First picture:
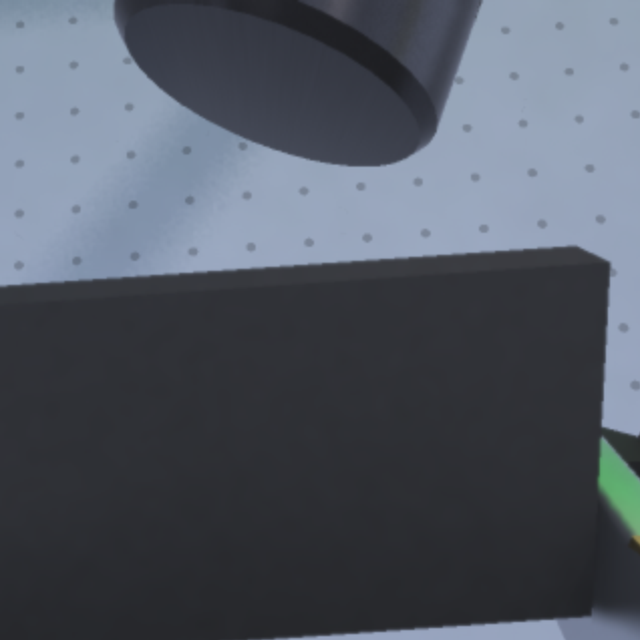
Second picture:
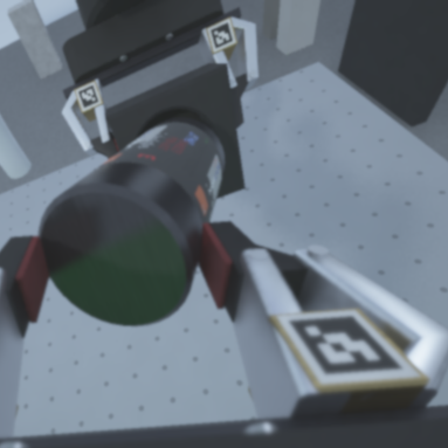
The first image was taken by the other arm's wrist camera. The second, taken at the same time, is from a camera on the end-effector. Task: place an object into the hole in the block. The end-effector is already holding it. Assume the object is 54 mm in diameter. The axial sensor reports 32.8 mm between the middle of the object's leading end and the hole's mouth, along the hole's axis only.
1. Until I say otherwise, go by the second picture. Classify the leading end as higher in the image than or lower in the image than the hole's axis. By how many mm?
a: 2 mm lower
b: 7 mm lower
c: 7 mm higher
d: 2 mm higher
d

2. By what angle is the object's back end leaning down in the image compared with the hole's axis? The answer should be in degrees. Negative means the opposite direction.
1

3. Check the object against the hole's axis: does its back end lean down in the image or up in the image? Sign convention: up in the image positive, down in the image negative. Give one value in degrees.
-1

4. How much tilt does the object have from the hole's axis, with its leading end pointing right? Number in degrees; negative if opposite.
22

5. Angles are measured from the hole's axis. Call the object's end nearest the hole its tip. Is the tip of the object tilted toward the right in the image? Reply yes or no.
yes
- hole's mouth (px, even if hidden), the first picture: (271, 310)
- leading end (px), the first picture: (274, 103)
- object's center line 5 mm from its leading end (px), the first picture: (283, 69)
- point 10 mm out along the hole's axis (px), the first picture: (268, 253)
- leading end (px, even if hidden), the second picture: (179, 166)
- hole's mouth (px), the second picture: (175, 156)
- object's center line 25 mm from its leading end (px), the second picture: (170, 178)
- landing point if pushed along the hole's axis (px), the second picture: (170, 153)
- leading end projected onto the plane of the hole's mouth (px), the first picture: (286, 307)
